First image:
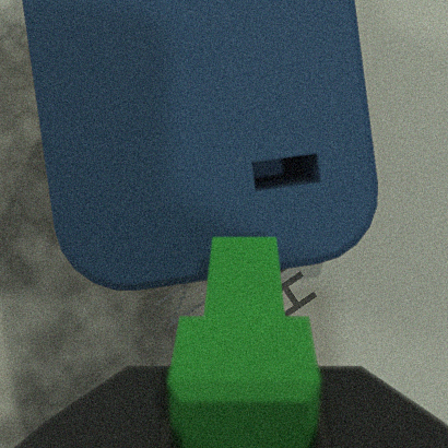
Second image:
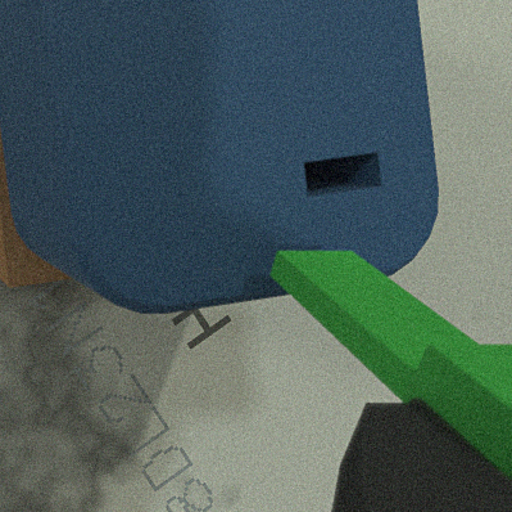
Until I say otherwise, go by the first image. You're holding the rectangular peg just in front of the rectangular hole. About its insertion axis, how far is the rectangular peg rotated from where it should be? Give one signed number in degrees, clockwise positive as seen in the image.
+7.0°
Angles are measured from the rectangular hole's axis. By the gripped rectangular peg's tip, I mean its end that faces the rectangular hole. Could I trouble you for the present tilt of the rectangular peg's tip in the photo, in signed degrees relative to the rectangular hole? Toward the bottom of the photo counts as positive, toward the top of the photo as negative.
-21.7°
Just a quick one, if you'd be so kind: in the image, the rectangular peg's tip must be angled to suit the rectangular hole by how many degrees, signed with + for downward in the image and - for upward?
+21.7°
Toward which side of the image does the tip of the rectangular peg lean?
Right
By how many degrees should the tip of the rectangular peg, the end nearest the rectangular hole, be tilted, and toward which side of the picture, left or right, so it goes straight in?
2.9° to the left
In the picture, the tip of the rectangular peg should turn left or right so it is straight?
left
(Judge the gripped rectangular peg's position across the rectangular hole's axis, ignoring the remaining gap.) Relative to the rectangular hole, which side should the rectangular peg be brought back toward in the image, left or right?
Right
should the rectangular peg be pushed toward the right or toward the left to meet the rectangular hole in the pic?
toward the right
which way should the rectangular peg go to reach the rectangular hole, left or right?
right
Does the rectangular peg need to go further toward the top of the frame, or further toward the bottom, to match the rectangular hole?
Further toward the top
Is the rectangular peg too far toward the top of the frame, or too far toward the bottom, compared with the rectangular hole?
Too far toward the bottom
